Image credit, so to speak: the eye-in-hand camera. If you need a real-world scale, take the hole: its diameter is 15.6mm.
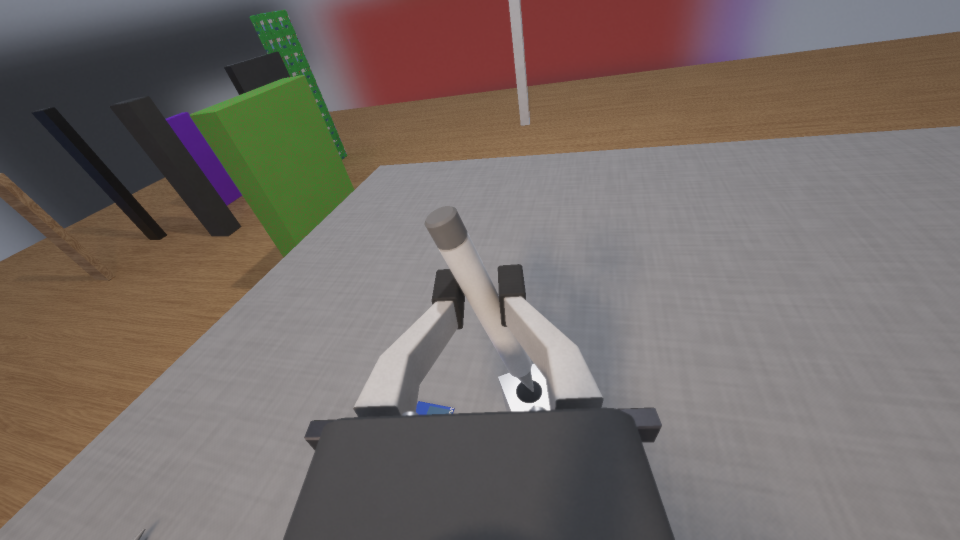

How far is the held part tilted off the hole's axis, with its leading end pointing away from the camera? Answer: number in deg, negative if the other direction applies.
-0.5
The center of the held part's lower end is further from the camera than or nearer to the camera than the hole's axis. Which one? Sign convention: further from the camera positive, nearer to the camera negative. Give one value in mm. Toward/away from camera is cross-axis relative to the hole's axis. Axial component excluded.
-5.1
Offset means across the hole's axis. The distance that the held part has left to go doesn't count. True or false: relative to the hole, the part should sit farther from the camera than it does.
True
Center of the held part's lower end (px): (532, 390)
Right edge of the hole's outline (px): (542, 389)
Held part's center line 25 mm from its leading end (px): (519, 365)
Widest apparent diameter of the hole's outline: 27 px
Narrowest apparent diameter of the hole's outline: 24 px
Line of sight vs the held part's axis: 33.5 degrees
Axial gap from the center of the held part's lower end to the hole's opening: 8.1 mm
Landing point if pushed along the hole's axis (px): (534, 398)
